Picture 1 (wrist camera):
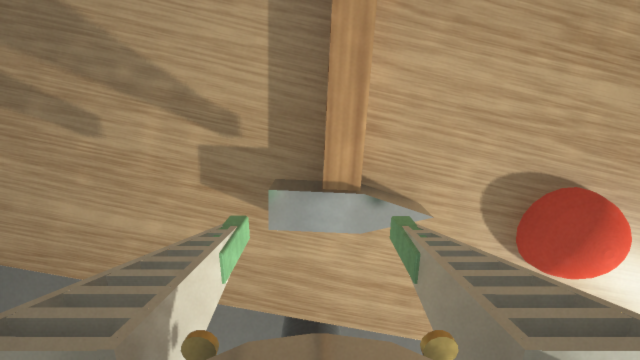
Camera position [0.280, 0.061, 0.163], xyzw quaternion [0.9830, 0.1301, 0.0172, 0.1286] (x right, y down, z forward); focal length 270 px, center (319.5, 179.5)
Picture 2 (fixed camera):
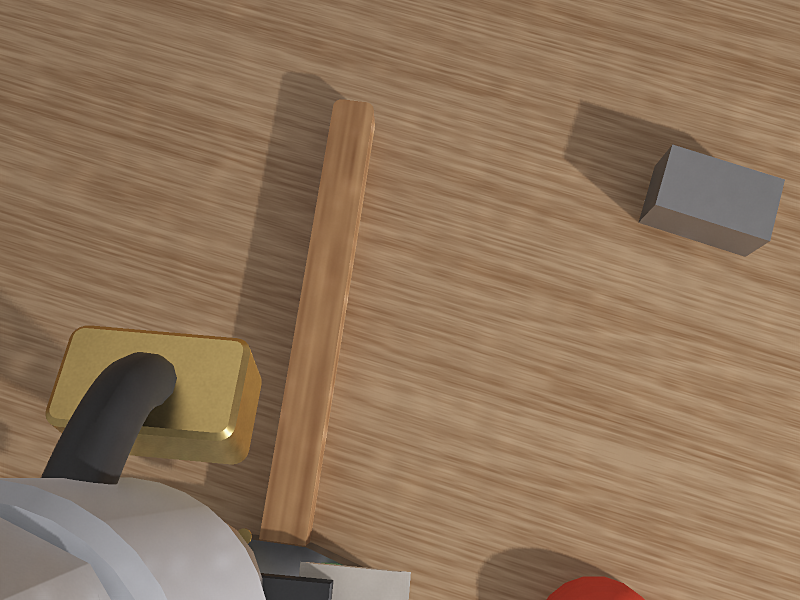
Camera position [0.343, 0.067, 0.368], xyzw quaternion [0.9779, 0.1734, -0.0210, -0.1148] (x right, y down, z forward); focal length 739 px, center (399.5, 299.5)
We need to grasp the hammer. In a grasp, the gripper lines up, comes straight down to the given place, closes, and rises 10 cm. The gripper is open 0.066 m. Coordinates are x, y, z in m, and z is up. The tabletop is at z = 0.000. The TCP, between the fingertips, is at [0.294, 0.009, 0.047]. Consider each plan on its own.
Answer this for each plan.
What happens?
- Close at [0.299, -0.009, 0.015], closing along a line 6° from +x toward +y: A finger catches its edge, and pushes it aside.
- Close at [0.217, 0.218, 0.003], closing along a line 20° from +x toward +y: A finger hits the hammer on the way in.
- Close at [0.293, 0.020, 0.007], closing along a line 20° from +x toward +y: It's held firmly, and lifts cleanly.
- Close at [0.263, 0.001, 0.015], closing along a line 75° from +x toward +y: It slips out as the fingers close.
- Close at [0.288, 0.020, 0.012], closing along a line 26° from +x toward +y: It's held firmly, and lifts cleanly.
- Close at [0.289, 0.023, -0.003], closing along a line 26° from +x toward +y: A finger hits the table on the way in.
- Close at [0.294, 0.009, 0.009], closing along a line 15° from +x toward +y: A finger hits the hammer on the way in.
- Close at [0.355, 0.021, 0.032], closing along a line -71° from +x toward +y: The fingers miss it, and close on air.
